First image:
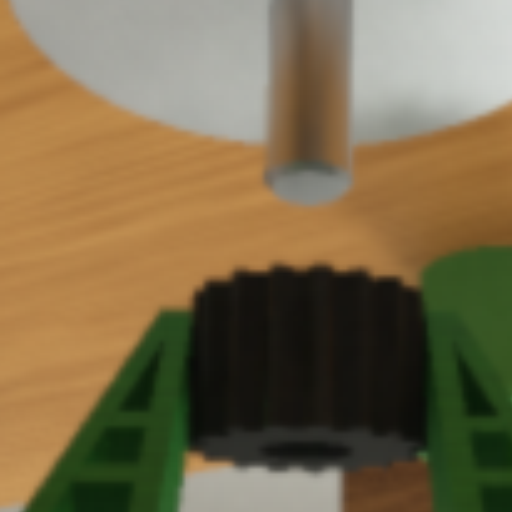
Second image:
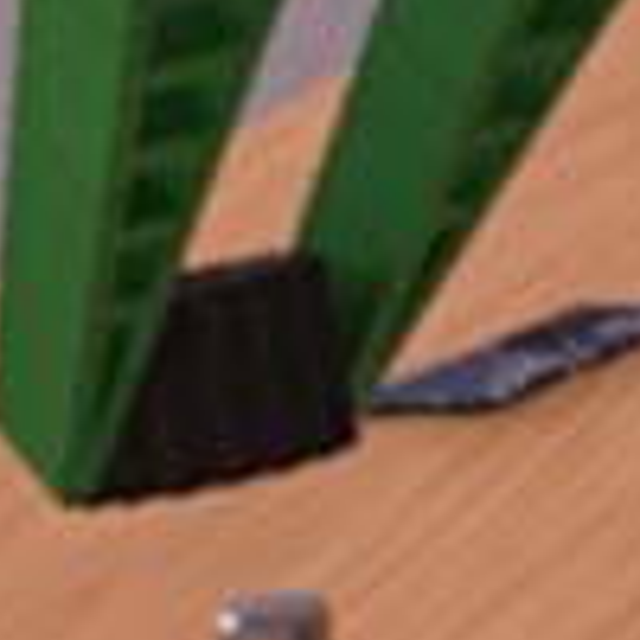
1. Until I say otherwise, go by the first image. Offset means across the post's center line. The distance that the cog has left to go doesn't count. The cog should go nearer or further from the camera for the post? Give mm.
Nearer, 4.9 mm.
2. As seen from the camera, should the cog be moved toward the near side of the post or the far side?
near
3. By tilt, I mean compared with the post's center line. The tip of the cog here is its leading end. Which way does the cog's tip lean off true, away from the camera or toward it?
Toward
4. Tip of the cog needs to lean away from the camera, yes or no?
Yes
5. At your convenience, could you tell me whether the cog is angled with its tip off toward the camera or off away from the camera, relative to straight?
Toward
